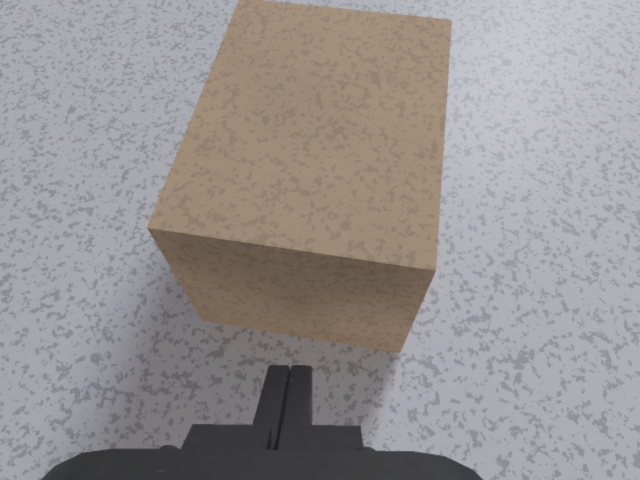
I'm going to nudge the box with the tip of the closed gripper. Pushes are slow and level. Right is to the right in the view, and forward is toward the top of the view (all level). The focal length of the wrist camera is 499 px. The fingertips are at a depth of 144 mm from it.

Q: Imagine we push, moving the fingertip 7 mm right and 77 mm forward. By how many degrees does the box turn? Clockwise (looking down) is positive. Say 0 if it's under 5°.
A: 0
